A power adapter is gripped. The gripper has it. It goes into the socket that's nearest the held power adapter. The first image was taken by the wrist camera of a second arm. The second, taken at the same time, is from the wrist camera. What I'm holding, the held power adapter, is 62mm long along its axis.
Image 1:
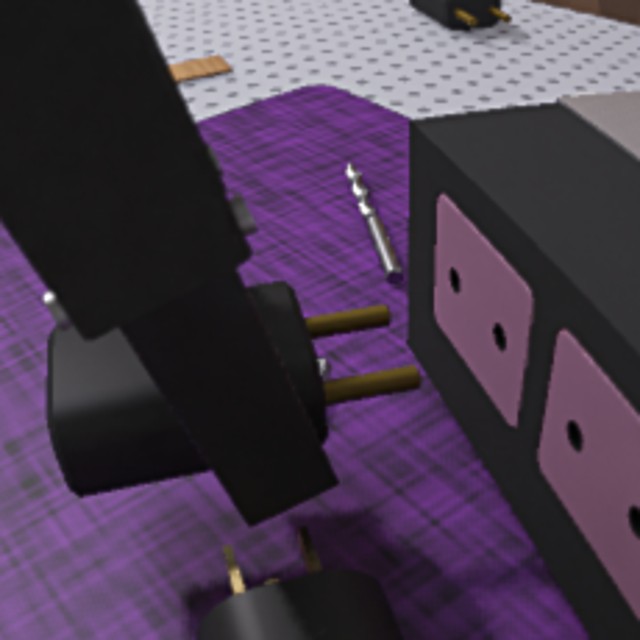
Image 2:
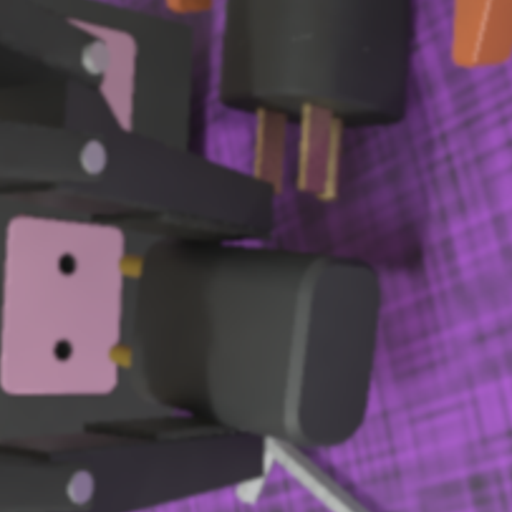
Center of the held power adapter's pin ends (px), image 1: (403, 344)
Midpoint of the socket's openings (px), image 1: (476, 307)
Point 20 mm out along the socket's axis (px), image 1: (373, 330)
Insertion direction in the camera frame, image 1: [0.95, -0.26, 0.18]
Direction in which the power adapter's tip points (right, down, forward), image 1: [0.97, -0.20, 0.12]
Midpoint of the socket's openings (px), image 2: (65, 307)
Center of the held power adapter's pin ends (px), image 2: (120, 308)
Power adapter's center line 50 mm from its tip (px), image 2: (288, 343)
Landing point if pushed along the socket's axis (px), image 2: (81, 306)
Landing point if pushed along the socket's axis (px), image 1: (475, 328)
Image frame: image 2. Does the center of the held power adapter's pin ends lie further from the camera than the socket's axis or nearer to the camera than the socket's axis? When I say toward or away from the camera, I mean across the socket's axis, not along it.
Further
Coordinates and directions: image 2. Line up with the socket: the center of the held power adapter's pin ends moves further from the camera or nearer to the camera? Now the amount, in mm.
Nearer, 4 mm
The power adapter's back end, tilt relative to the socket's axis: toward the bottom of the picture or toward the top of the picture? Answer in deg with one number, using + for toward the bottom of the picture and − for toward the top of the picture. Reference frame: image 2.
5
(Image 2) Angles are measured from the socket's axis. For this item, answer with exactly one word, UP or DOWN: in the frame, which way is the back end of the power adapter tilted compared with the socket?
DOWN
